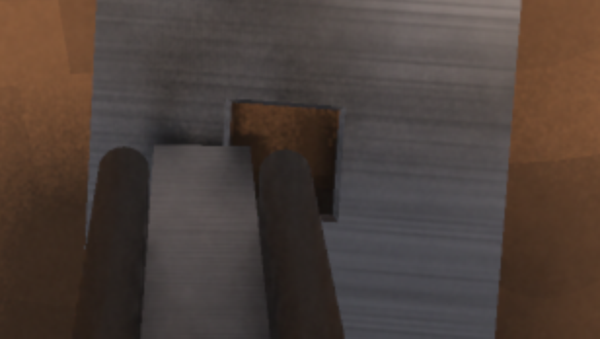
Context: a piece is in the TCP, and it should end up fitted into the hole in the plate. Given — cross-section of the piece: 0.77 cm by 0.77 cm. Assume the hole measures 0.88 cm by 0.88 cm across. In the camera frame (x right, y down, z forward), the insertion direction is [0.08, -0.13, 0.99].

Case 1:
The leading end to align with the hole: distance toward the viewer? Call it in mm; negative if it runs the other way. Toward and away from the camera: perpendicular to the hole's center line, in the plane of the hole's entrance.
3.3

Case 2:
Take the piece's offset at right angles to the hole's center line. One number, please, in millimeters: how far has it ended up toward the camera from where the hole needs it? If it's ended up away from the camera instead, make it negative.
-3.3 mm

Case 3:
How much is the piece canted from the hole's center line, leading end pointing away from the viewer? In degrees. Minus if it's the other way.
-1

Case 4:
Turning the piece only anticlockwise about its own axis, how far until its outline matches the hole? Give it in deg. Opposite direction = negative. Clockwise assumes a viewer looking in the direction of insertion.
-2

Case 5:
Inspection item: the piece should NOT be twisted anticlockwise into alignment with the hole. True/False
True

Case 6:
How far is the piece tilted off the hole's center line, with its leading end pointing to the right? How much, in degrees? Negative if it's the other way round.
-5

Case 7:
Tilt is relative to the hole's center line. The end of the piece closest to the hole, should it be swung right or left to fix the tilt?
It should be swung right.
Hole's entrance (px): [282, 160]
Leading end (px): [201, 191]
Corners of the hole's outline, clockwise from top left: [231, 103], [339, 111], [332, 216], [225, 208]
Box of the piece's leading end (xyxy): [152, 144, 250, 238]
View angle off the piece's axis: 20°
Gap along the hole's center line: 1.8 mm
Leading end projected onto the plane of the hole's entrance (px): [202, 184]
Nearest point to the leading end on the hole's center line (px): [281, 167]
